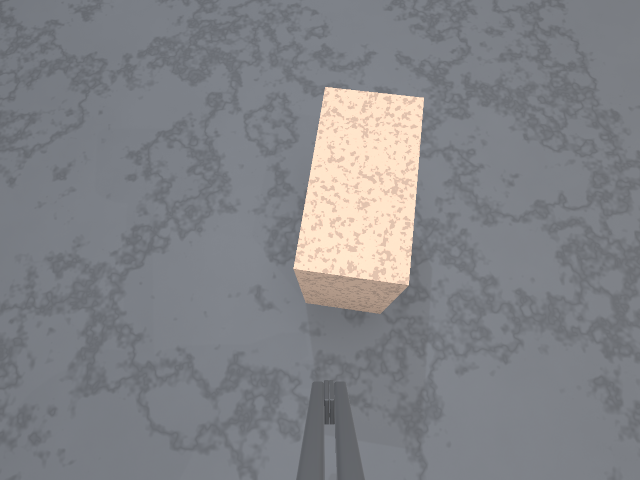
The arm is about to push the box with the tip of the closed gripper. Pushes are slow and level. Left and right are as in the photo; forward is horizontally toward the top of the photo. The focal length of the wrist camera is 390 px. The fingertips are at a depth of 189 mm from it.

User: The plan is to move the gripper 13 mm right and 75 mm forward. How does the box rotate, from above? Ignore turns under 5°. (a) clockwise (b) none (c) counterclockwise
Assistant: b
